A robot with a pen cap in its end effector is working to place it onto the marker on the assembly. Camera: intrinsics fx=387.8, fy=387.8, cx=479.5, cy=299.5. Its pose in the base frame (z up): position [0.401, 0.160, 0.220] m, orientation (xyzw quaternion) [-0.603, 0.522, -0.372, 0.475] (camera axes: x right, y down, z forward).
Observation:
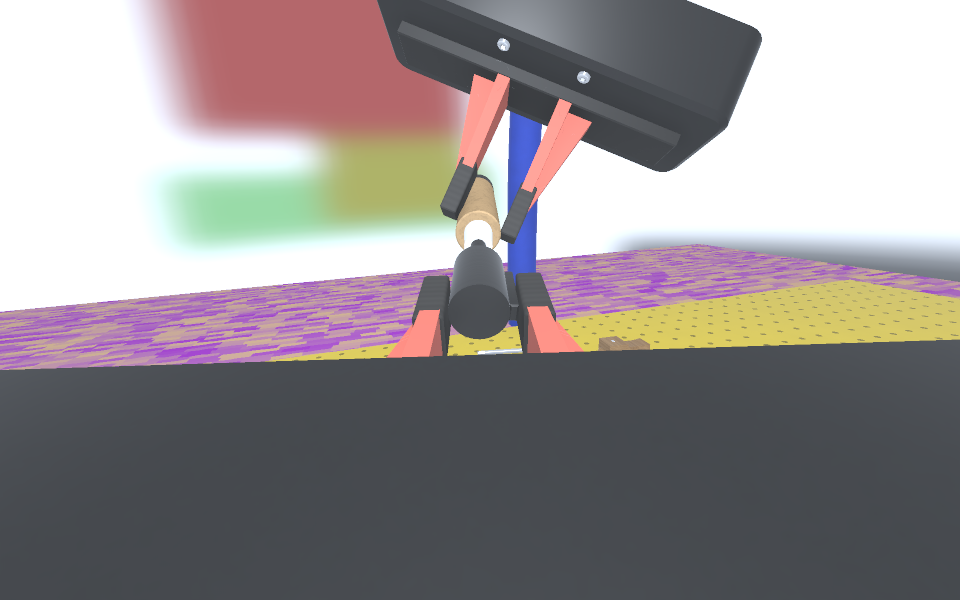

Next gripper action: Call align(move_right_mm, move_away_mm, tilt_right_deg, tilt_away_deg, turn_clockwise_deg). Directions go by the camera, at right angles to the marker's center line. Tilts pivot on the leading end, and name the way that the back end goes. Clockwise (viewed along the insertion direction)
align(0.0, 0.0, 0, 0, 0)

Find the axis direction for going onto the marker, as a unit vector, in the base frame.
[0.97, 0.17, 0.20]

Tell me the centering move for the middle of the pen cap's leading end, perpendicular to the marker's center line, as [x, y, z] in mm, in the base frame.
[0.0, 0.0, 0.0]

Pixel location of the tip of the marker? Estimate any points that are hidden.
(478, 256)

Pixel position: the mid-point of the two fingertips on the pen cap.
(483, 295)

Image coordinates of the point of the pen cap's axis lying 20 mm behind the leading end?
(478, 295)

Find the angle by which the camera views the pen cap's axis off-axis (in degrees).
22

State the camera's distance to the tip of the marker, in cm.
14.0 cm

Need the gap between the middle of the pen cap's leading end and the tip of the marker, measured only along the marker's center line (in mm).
11.1

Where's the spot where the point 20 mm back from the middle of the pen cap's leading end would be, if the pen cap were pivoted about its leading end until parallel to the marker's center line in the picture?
(478, 295)

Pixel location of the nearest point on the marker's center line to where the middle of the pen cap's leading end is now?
(478, 268)

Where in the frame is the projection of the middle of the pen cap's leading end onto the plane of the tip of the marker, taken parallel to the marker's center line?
(478, 256)
